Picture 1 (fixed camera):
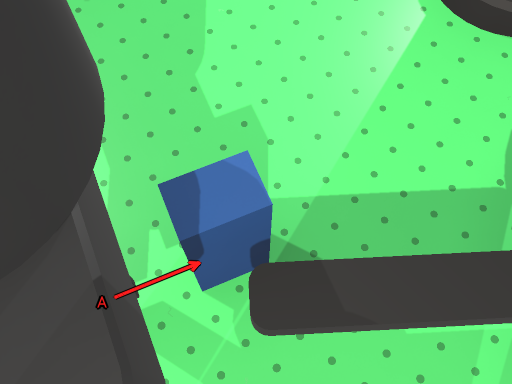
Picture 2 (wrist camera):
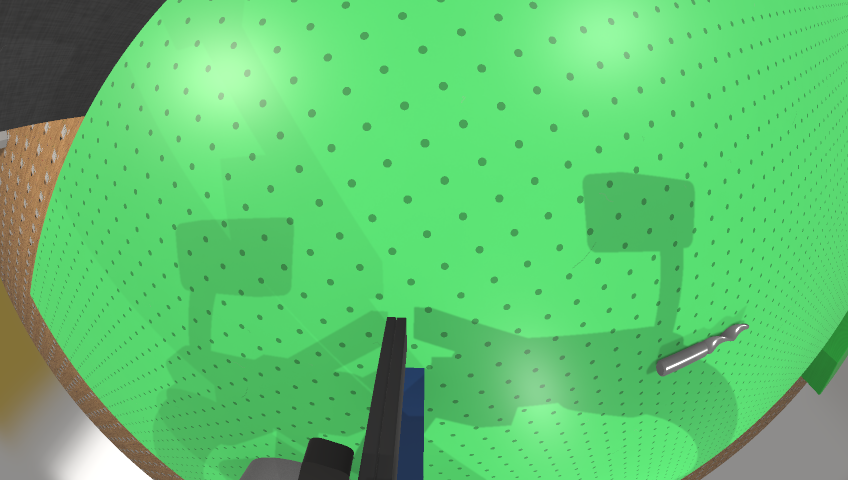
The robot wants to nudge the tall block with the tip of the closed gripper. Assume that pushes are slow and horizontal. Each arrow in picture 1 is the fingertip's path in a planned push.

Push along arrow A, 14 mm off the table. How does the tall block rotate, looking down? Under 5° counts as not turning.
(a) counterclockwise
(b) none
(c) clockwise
b
